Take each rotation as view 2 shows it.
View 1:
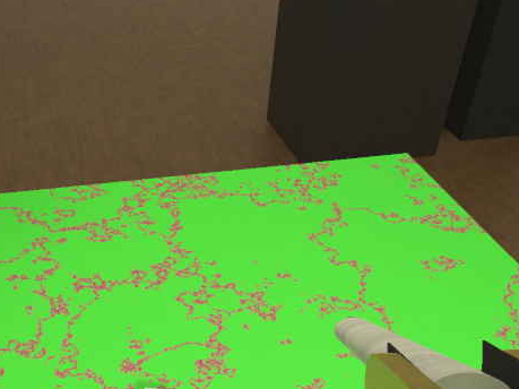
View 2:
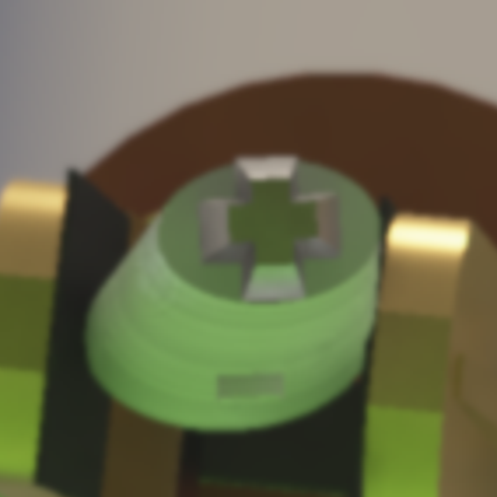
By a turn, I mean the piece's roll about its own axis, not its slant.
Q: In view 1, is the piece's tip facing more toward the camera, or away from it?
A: Away
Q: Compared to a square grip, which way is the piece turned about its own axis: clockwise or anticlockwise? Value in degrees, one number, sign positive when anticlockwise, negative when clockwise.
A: 9
